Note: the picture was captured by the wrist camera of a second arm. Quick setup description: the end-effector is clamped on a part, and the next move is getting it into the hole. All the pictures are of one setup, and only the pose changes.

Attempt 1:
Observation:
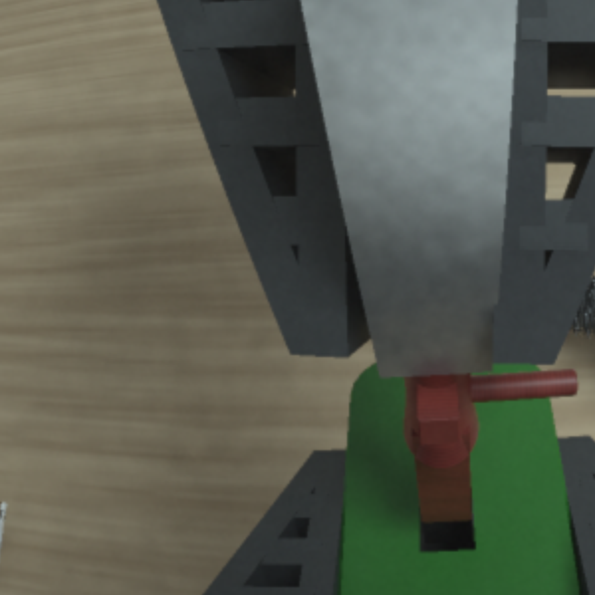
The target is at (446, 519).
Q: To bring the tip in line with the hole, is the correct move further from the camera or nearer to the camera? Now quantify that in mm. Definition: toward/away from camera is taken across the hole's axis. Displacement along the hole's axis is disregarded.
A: 0.0 mm
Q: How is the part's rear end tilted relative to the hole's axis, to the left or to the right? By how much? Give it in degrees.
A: 0 degrees
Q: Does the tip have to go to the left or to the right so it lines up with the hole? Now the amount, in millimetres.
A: left, 0.1 mm
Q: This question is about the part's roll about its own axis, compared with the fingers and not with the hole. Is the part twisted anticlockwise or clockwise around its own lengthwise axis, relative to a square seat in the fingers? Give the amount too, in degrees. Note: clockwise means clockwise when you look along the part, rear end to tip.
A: anticlockwise, 7 degrees
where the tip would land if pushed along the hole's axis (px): (447, 519)

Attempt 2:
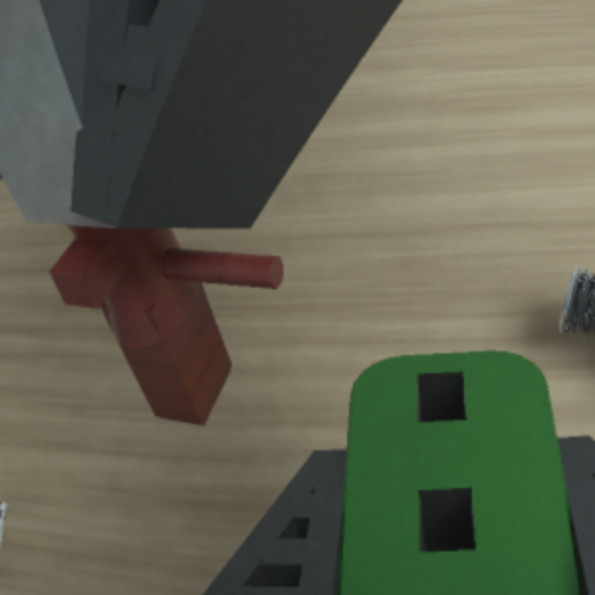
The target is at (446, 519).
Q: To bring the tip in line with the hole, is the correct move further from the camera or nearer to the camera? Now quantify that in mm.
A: nearer, 6.1 mm
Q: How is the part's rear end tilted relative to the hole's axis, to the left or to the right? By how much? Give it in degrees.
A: left, 3 degrees
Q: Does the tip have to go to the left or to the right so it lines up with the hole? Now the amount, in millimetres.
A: right, 21.4 mm
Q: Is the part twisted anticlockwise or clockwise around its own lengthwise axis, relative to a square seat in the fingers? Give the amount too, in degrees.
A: anticlockwise, 15 degrees
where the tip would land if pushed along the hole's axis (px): (245, 518)

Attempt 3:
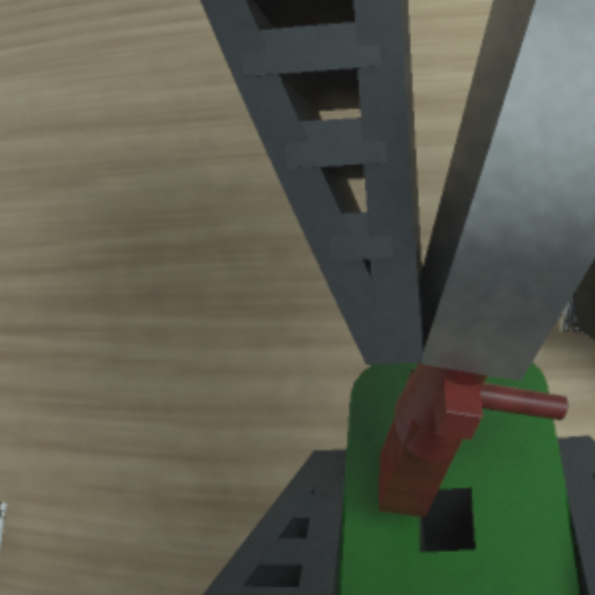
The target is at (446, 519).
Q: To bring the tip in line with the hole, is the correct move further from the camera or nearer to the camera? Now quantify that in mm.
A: nearer, 2.6 mm
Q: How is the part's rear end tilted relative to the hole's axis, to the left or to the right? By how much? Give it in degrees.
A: right, 19 degrees
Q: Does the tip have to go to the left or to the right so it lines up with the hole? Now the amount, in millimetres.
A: right, 4.6 mm
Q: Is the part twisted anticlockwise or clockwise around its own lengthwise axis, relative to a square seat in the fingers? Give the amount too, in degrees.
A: 0 degrees
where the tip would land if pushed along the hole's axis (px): (402, 504)

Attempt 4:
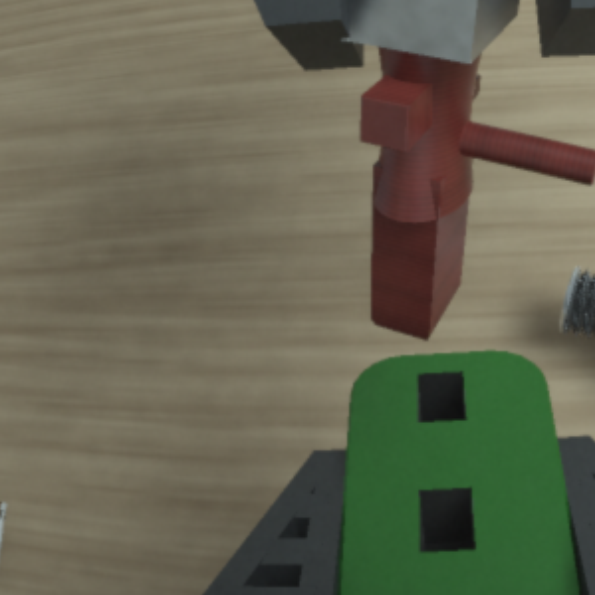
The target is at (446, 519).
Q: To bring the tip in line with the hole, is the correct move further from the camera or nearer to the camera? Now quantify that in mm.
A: nearer, 1.3 mm
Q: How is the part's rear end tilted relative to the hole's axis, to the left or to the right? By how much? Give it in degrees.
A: right, 6 degrees
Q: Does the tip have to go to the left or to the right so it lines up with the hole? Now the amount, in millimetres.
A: right, 1.2 mm
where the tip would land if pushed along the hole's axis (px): (434, 510)

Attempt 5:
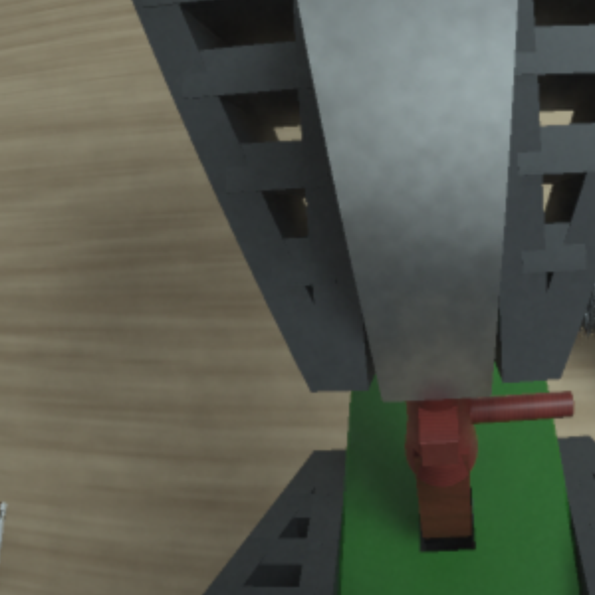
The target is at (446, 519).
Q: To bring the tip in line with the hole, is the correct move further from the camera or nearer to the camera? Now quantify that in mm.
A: 0.0 mm
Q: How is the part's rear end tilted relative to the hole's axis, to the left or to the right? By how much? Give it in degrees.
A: 0 degrees
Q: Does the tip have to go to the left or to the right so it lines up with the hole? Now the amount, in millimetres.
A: 0.0 mm
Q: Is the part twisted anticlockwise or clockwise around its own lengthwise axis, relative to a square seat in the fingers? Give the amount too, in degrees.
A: 0 degrees
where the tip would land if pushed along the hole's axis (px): (446, 519)

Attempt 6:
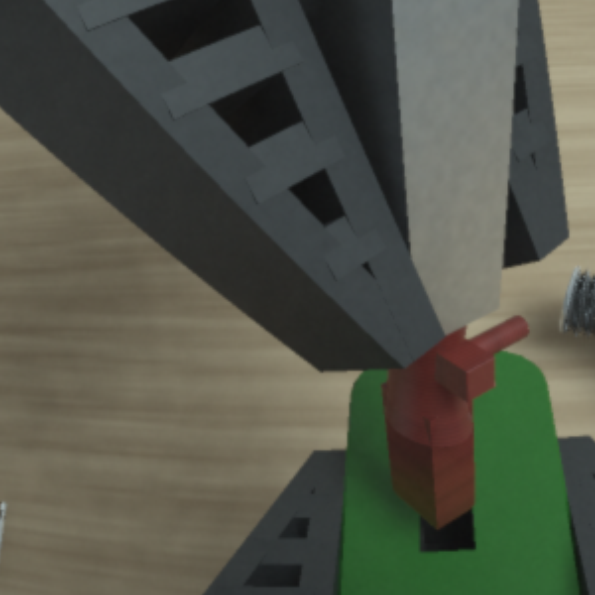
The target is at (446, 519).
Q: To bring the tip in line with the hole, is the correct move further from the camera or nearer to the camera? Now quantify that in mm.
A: further, 0.6 mm
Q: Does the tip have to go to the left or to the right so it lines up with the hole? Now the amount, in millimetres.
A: right, 1.2 mm
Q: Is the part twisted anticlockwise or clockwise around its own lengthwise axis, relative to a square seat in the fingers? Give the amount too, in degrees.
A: clockwise, 8 degrees
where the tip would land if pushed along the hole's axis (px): (435, 524)
